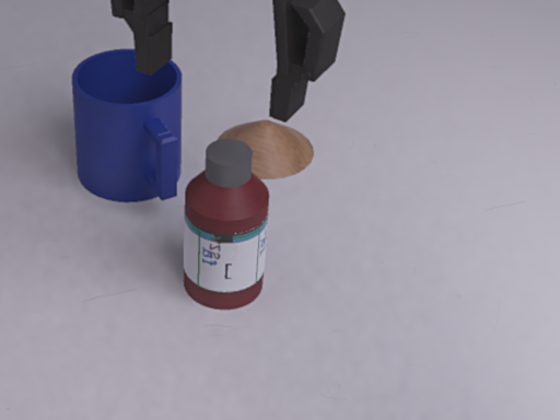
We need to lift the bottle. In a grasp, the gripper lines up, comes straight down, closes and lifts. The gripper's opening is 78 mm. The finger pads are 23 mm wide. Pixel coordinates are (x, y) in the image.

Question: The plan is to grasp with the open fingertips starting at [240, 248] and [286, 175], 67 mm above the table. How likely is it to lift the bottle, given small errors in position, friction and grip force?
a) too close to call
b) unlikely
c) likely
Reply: a
